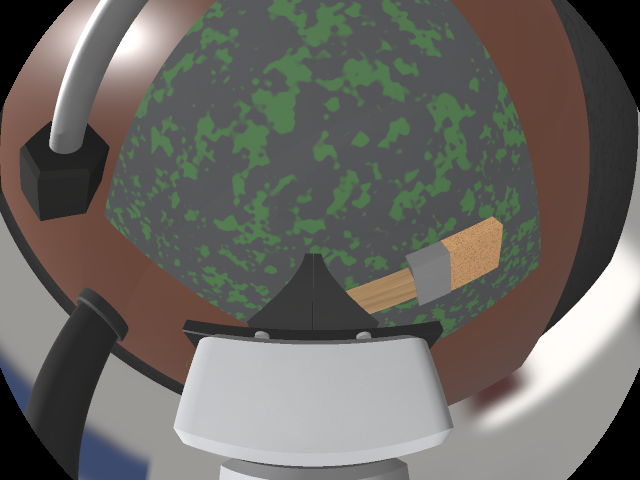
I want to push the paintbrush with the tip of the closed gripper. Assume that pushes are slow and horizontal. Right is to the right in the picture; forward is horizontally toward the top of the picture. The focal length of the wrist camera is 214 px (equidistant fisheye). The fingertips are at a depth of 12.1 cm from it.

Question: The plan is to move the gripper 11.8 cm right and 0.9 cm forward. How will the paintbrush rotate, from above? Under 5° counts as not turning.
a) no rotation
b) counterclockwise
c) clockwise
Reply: c
